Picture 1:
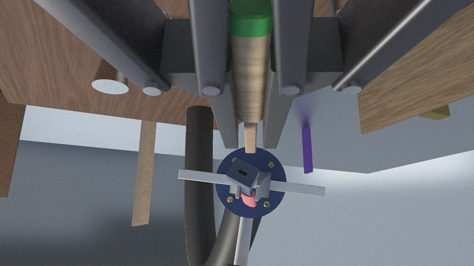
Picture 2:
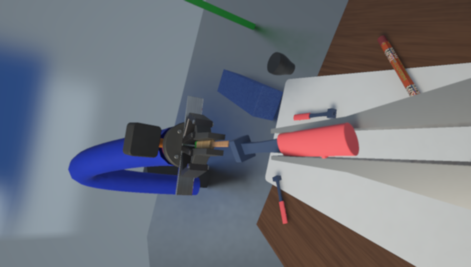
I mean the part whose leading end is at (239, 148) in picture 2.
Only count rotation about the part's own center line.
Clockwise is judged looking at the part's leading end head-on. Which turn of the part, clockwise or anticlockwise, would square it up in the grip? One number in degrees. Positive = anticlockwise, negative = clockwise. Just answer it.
20.7
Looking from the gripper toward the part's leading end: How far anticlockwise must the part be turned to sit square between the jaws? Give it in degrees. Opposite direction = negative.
-20.7
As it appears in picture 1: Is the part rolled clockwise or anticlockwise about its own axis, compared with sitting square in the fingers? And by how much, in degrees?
clockwise, 20.7 degrees
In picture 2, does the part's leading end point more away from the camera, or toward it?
away
